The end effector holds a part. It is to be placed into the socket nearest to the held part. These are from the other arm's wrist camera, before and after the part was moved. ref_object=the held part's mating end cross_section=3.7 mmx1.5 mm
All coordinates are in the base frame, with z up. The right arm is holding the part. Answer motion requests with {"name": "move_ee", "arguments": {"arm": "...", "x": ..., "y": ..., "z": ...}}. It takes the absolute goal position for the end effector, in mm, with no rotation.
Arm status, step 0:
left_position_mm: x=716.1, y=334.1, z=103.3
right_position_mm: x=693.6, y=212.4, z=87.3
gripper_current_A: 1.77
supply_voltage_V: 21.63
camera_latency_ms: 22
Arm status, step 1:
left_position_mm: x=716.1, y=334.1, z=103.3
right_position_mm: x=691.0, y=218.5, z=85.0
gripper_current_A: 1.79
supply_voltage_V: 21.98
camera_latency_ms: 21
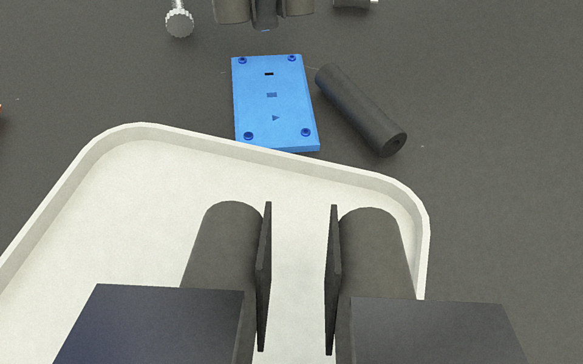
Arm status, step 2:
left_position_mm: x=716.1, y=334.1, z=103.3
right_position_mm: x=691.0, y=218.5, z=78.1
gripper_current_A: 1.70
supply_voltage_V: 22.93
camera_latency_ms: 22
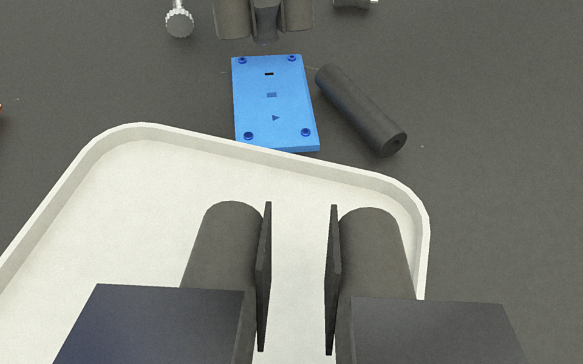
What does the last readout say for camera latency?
22 ms

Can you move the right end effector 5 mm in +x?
{"name": "move_ee", "arguments": {"arm": "right", "x": 696.0, "y": 218.5, "z": 78.1}}
